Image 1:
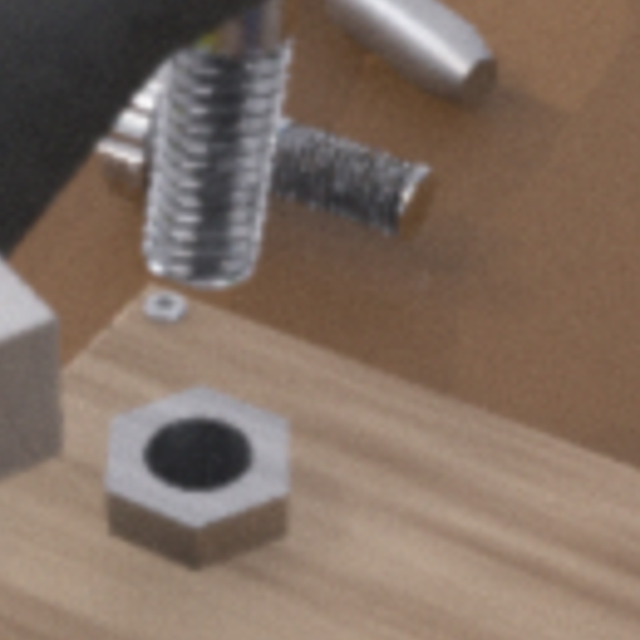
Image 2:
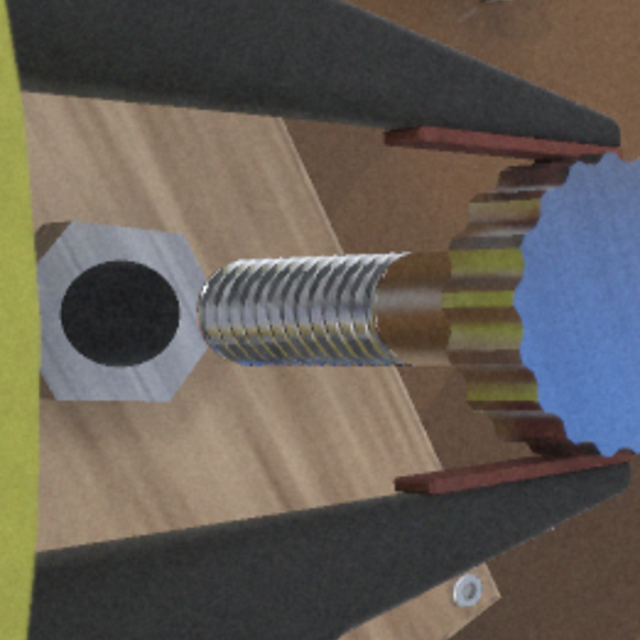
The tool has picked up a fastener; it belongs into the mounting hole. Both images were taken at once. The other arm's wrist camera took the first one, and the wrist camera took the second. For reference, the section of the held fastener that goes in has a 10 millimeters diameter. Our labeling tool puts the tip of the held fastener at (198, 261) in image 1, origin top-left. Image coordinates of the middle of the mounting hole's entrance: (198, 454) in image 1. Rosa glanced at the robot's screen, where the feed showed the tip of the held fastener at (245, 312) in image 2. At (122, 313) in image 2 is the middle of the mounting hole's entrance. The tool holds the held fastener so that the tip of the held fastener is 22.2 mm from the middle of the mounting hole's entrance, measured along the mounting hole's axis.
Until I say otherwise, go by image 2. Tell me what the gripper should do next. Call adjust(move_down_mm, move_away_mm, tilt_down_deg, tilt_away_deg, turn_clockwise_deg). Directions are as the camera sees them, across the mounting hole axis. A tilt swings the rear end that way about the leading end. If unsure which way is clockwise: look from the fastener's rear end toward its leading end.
adjust(0.0, 0.0, 1, -9, 0)
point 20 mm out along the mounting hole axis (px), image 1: (199, 282)
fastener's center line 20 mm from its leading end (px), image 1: (230, 38)
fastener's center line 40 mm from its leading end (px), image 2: (600, 305)
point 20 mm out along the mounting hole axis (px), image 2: (232, 313)
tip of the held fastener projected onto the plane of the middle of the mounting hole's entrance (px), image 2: (122, 313)
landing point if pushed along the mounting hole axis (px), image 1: (198, 454)
